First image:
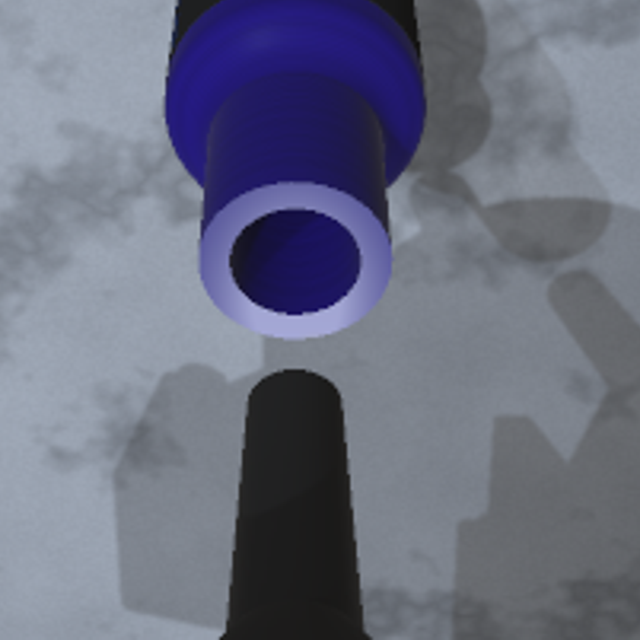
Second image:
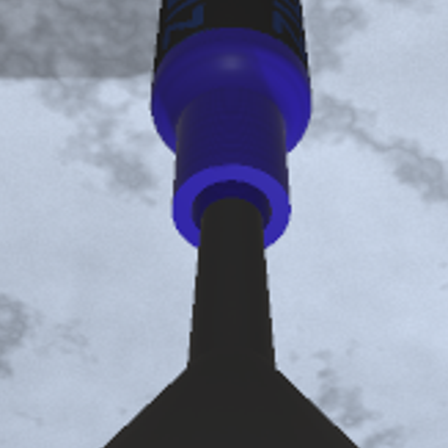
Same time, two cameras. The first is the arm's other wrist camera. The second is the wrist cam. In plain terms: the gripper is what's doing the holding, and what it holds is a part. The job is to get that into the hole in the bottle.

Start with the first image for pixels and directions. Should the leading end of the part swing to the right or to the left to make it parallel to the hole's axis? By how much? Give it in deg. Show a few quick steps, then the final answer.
Leading end at (294, 406)
20 mm back along its center line: (295, 605)
If it were straight, that would be at (294, 605)
The difference has a component of 0.5 px to the right
At about 13.88 px/mm, that's 0.5 / 13.88 = 0.0 mm
Its rear end leans asin(0.0 / 20) = 0° that way
Answer: 0 degrees
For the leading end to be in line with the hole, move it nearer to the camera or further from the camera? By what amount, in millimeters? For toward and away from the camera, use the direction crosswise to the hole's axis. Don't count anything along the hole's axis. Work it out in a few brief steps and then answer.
The first image: leading end at (294, 406), hole at (295, 262)
The second image: leading end at (231, 221), hole at (231, 212)
Let g be the gap along the axis, d the offset away from the first image's camera, and s the offset to the right in the first image
s ≈ 0.0 mm
In the first image it looks 11.6 mm out along the axis: 0.62 g + 0.78 d = 11.6
In the second image it looks 1.2 mm out along the axis: 0.68 g - 0.73 d = 1.2
Solving: g = 9.6 mm, d = 7.3 mm
Answer: 7.3 mm nearer
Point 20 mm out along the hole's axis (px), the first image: (295, 431)
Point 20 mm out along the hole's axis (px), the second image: (231, 328)
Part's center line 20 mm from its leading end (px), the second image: (231, 350)
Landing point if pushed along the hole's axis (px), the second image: (231, 171)
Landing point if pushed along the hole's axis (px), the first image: (294, 328)
